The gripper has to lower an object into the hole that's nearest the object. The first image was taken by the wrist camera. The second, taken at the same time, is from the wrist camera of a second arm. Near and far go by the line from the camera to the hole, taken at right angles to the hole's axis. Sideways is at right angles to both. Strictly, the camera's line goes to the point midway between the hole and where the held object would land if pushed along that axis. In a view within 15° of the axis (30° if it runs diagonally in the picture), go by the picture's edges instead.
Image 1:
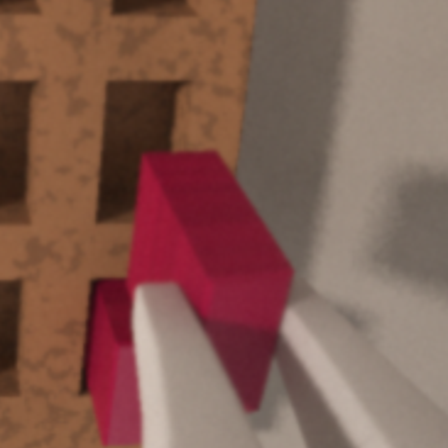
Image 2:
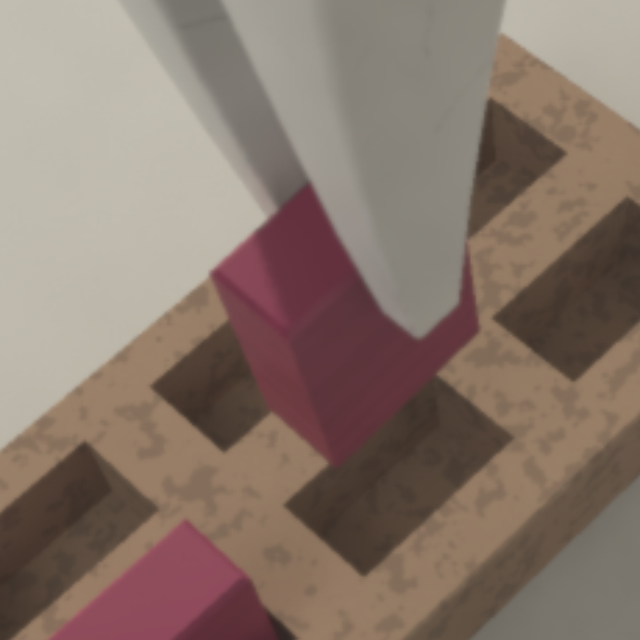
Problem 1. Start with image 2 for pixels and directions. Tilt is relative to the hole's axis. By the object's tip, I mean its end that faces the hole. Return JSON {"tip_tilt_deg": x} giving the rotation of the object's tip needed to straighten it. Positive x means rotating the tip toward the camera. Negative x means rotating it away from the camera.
{"tip_tilt_deg": 6}
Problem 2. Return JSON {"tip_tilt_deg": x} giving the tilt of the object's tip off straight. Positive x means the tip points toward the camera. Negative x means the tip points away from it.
{"tip_tilt_deg": -6}
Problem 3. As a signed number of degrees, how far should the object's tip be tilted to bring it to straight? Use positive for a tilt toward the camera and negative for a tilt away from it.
+6°
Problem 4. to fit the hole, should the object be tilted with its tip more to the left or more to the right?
left
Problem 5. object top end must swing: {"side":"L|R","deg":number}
{"side":"R","deg":2}
